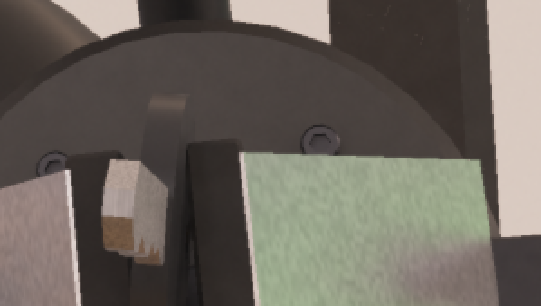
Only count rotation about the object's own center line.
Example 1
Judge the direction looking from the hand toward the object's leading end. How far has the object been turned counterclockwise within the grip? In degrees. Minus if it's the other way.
10

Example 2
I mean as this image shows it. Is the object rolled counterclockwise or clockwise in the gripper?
clockwise

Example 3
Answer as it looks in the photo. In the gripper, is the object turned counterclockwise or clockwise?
clockwise

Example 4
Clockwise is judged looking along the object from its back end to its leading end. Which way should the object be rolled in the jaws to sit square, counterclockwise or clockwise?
clockwise
